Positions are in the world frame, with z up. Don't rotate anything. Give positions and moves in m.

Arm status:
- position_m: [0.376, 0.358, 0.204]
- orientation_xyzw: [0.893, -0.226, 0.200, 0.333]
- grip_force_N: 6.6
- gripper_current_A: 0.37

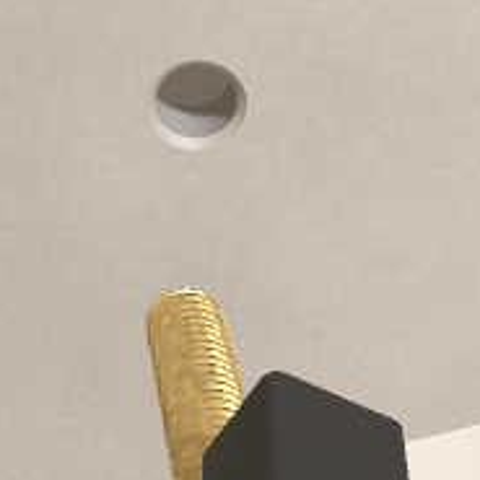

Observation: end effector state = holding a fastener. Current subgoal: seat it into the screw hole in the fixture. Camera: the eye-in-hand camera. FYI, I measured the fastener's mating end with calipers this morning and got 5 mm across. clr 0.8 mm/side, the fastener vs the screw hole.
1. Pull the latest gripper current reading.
0.37 A
